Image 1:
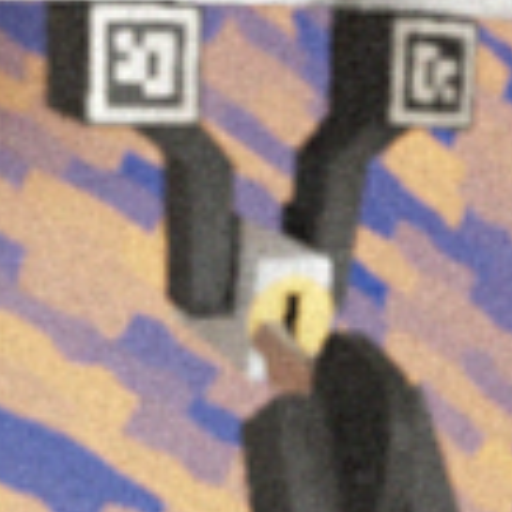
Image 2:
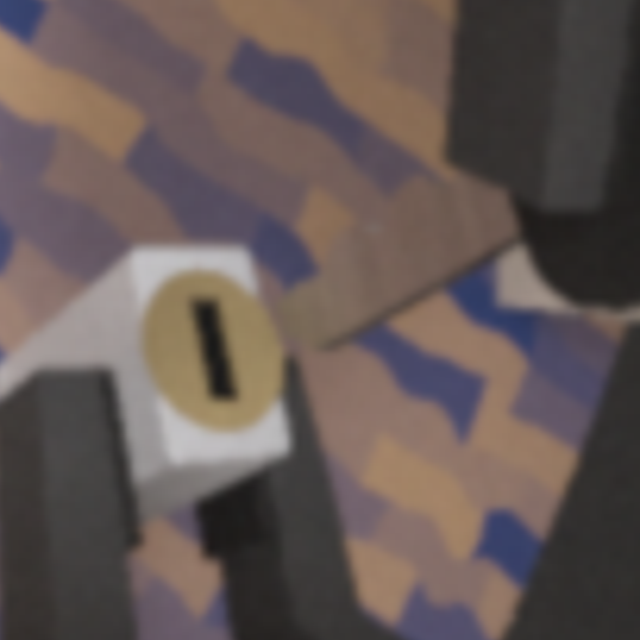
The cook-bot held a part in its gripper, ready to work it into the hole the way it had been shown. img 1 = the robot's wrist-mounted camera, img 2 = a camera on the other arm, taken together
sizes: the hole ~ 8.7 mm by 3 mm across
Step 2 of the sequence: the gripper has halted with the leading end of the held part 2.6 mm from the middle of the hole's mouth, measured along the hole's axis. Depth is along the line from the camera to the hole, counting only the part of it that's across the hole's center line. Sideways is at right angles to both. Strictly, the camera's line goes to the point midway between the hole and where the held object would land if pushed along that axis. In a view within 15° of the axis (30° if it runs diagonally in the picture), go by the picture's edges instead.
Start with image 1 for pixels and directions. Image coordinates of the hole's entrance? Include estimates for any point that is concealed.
[290, 320]
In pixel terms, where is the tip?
[259, 338]
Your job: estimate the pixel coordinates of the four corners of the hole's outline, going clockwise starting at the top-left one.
[284, 291], [302, 290], [296, 348], [278, 349]
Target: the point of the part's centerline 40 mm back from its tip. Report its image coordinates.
[361, 461]
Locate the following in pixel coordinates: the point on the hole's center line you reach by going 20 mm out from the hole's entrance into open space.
[361, 367]
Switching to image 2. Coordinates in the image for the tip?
[288, 317]
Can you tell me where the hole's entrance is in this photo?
[214, 349]
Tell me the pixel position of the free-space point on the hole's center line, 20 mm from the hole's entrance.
[353, 251]
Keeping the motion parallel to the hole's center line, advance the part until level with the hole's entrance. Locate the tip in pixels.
[271, 328]
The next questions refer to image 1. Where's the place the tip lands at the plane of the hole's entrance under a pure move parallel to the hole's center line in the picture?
[251, 332]
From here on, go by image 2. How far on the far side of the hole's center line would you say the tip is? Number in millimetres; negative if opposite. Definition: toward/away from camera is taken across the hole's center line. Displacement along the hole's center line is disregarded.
6.5
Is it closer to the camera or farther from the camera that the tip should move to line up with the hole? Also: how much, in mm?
closer, 6.5 mm
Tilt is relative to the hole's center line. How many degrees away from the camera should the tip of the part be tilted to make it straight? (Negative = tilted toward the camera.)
9.5°
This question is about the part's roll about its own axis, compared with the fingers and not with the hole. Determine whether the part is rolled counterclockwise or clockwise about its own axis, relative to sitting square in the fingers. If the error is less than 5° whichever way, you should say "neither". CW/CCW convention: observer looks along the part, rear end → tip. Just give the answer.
neither
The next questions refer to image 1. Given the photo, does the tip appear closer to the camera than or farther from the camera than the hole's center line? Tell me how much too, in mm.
closer, 4.7 mm
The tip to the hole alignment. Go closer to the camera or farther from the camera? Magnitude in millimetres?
farther, 4.7 mm
